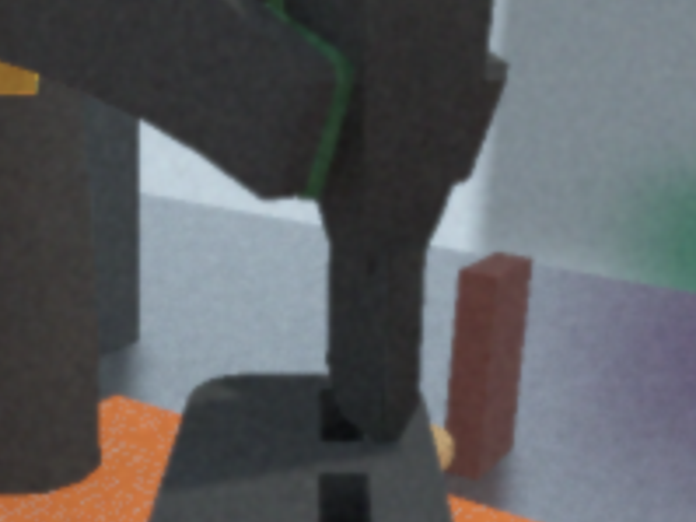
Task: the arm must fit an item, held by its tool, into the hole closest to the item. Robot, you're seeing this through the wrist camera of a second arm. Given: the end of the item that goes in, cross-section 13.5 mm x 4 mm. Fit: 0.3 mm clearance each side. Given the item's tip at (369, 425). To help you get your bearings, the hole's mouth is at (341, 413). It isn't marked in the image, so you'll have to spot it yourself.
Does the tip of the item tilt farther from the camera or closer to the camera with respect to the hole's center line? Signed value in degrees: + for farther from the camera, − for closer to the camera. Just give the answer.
0
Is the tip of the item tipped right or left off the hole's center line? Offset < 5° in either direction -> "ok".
ok
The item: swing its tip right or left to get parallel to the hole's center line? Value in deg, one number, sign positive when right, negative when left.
1
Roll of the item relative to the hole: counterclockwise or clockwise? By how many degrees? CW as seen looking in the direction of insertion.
counterclockwise, 24°
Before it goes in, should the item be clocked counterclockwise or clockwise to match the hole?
clockwise
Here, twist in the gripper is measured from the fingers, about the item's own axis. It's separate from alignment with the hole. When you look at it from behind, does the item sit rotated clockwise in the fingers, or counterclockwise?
clockwise
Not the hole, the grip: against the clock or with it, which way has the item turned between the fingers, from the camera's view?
with
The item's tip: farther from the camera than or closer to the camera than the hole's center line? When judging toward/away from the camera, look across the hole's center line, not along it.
closer
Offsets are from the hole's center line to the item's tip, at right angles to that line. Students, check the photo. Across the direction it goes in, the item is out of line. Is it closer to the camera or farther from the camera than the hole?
Closer
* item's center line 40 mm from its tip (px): (381, 24)
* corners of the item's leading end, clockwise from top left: (339, 411), (361, 408), (400, 440), (377, 444)
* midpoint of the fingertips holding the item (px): (398, 134)
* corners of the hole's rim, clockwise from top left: (320, 389), (360, 389), (365, 441), (319, 441)
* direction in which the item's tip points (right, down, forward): [-0.02, 0.96, 0.28]
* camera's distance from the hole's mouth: 11.5 cm
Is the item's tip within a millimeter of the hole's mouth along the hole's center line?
yes
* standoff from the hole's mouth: 0.2 mm
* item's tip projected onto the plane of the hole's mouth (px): (369, 427)
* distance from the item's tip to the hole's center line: 4.6 mm
